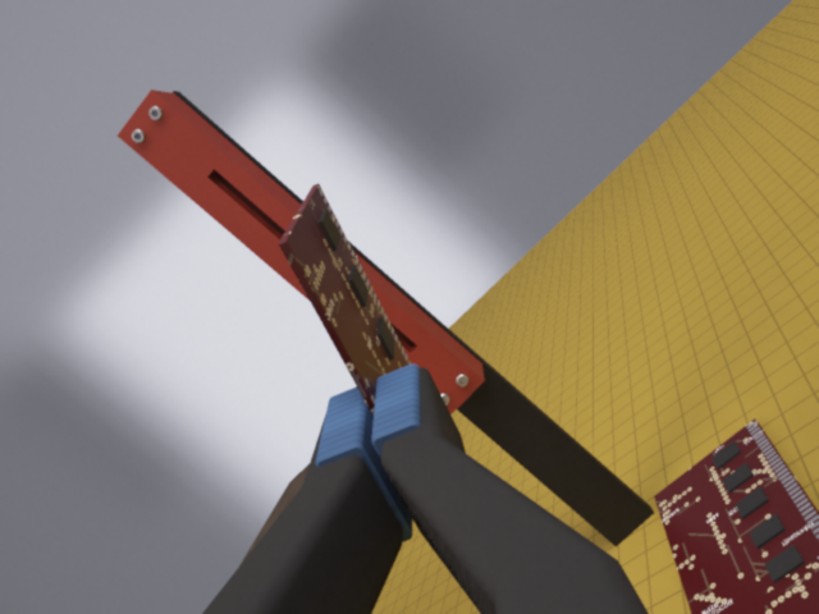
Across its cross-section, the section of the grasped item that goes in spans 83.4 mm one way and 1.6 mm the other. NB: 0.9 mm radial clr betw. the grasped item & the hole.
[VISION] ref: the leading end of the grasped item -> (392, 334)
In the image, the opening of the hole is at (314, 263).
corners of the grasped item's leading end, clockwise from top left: (316, 193), (322, 190), (458, 455), (452, 457)
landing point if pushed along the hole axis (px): (405, 291)
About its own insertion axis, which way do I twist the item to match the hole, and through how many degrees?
Counterclockwise, through 24 degrees.
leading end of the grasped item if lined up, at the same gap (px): (276, 298)
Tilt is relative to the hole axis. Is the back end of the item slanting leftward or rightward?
It slants rightward.
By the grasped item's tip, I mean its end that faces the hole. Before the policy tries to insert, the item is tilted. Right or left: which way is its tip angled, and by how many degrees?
Left, 3 degrees
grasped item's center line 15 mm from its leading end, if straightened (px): (387, 352)
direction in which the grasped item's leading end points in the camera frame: [0.00, -0.38, 0.93]
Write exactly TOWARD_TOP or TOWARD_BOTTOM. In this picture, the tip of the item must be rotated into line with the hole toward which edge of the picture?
TOWARD_BOTTOM
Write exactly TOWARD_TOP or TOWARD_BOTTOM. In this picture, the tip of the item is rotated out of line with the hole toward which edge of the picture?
TOWARD_TOP
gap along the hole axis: 50 mm
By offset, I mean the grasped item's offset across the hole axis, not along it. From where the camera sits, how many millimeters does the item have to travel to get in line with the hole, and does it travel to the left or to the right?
29 mm, to the left
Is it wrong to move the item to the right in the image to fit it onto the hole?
Yes
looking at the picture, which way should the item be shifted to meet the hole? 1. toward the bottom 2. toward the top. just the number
2
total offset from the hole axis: 31 mm
